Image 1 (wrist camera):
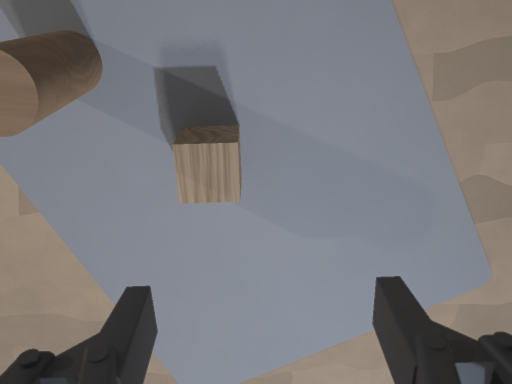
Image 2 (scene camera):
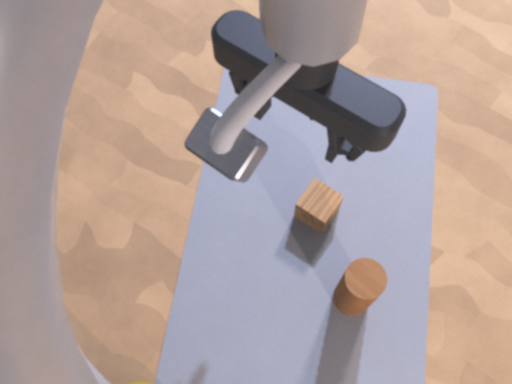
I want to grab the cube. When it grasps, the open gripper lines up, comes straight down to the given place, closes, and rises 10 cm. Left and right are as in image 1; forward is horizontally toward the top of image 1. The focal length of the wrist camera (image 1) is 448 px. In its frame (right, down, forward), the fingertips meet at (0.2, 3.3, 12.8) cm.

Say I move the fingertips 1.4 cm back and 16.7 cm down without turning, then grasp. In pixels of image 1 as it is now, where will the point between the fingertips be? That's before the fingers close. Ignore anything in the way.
(256, 156)

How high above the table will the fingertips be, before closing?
0.9 cm

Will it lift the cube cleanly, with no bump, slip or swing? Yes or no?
No

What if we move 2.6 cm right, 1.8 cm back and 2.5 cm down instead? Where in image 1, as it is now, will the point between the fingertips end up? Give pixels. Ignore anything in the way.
(333, 300)

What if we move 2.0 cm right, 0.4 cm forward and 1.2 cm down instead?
(327, 269)

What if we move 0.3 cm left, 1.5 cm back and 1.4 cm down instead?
(253, 316)

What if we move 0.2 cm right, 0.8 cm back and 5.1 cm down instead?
(264, 239)

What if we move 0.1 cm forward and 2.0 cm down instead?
(262, 263)

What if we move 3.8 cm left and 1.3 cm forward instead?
(125, 268)

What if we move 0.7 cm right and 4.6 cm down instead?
(280, 229)
